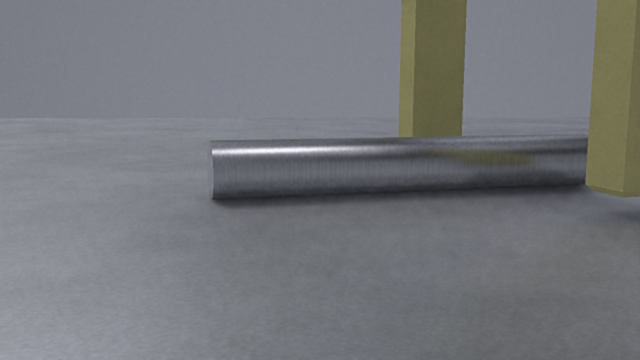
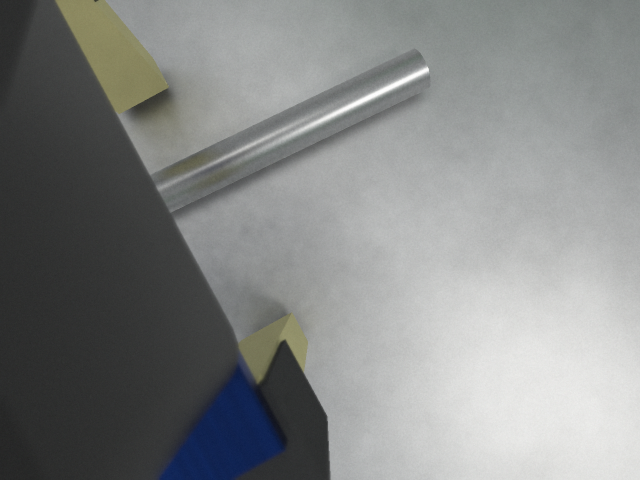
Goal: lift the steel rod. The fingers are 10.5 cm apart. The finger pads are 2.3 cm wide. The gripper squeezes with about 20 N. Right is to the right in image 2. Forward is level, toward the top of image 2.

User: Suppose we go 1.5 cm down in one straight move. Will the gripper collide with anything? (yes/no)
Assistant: yes
